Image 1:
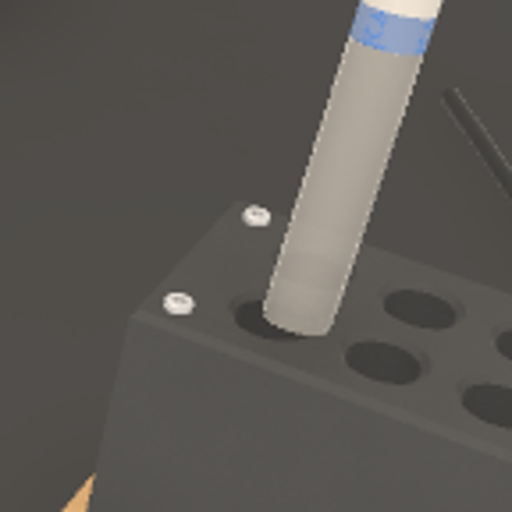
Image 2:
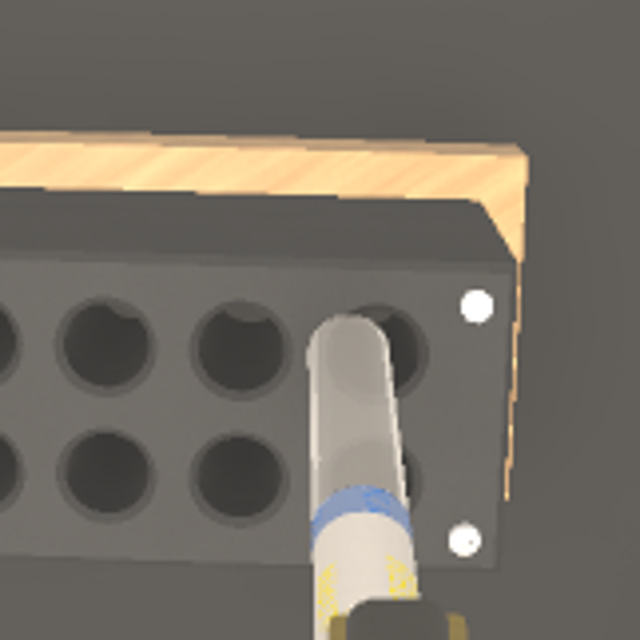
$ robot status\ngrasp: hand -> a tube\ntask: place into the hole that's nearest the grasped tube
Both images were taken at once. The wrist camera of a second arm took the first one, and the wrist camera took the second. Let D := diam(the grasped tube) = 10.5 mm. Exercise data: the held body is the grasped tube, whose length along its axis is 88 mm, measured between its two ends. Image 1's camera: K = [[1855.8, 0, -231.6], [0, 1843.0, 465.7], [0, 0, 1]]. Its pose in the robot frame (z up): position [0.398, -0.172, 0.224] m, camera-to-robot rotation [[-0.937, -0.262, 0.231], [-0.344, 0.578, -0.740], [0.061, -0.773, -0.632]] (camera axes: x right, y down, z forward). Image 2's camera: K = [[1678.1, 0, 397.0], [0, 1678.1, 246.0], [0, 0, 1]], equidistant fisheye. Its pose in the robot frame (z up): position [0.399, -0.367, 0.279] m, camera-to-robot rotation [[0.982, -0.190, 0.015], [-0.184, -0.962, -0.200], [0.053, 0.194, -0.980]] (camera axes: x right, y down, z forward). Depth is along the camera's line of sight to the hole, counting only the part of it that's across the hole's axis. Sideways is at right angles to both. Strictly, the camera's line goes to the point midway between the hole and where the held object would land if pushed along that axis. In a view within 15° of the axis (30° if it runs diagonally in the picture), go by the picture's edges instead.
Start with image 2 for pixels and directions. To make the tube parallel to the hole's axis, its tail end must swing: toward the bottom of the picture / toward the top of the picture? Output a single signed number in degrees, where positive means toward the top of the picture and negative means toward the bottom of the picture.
11
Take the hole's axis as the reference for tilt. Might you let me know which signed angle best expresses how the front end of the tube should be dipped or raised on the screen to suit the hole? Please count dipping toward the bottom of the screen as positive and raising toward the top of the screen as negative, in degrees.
+11°
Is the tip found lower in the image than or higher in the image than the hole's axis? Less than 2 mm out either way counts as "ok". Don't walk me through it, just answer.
ok
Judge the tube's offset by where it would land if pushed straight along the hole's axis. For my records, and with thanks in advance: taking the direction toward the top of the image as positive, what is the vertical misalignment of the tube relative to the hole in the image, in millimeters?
+1.3 mm
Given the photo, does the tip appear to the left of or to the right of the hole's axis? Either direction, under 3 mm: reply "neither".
Left
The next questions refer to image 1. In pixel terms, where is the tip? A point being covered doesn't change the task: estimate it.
(295, 321)
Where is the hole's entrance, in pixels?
(272, 315)
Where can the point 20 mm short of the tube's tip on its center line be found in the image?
(335, 200)
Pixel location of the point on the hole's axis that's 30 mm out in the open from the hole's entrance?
(321, 145)
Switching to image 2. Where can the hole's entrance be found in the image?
(377, 355)
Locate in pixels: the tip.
(348, 348)
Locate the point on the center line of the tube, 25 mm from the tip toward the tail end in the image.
(354, 441)
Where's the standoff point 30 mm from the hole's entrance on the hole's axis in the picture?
(387, 422)
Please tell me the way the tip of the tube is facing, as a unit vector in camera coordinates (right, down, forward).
[-0.06, -0.38, 0.92]
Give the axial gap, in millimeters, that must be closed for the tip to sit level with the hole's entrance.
1.1 mm
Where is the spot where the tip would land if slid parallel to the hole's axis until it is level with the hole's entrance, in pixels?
(348, 345)
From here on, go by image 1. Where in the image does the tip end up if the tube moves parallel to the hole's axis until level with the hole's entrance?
(293, 327)
